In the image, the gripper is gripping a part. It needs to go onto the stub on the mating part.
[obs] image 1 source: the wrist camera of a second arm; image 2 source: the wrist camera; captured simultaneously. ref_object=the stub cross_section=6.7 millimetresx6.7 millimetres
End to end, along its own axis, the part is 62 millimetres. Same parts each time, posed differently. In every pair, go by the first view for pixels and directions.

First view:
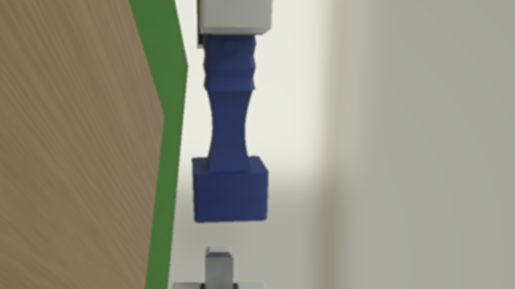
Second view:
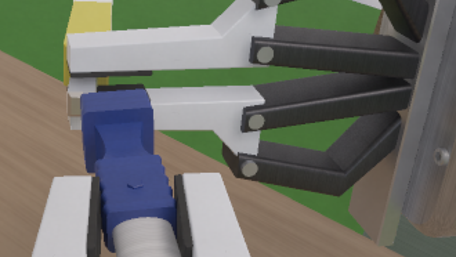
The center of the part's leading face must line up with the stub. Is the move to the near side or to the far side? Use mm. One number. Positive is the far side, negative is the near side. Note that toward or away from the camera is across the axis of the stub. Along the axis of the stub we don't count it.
8.2
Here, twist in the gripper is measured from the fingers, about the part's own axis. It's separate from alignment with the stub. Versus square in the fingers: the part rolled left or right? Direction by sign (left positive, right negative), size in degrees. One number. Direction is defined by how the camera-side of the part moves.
0.1
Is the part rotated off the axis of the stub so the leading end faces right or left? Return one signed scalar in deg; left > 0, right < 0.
-0.6
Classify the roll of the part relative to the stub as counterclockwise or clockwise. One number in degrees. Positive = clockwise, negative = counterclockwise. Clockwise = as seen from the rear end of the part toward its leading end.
-3.4
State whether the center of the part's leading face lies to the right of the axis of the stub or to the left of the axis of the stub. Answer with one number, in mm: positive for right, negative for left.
2.0
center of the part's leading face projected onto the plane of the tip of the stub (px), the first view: (227, 259)

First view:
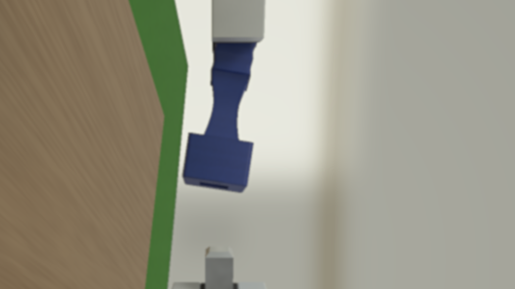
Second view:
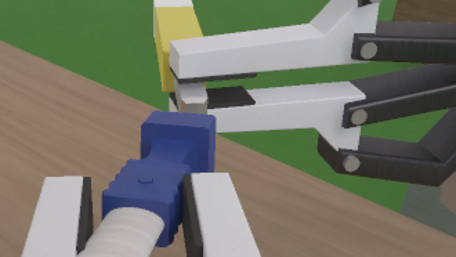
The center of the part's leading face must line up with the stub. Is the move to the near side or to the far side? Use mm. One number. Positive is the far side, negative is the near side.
-4.0
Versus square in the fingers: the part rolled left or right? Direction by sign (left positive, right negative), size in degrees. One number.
1.3
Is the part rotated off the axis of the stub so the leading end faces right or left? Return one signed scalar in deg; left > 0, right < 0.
8.4
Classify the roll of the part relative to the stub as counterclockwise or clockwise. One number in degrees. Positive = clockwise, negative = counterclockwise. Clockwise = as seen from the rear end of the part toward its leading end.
0.0
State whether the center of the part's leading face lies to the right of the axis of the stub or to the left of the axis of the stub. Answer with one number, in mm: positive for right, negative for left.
-1.3
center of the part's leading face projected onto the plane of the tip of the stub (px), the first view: (214, 244)
